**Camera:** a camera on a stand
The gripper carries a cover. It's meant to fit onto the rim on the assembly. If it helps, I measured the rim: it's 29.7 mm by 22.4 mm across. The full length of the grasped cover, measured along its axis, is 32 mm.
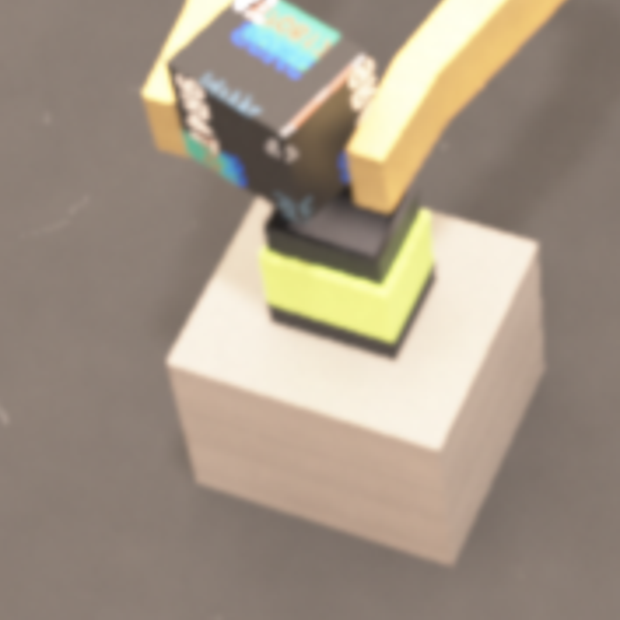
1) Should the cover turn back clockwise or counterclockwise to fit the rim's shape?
counterclockwise
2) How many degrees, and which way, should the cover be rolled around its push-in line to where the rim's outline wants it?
17° counterclockwise.
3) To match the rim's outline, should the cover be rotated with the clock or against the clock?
against
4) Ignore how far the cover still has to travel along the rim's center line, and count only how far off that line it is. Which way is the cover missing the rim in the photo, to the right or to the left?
It's missing it to the left.
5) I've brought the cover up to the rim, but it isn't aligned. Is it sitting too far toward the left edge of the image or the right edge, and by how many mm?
The left edge, 10 mm
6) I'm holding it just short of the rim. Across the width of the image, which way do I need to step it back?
To the right.
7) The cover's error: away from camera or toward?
Away from the camera.
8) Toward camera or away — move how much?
4 mm toward the camera.
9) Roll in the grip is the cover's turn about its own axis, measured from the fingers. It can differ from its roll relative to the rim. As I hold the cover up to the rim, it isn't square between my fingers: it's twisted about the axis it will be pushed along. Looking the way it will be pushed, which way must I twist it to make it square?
Counterclockwise
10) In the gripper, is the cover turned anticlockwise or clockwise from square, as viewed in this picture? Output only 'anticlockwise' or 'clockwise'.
clockwise
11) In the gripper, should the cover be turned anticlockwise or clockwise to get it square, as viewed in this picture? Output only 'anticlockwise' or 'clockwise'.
anticlockwise
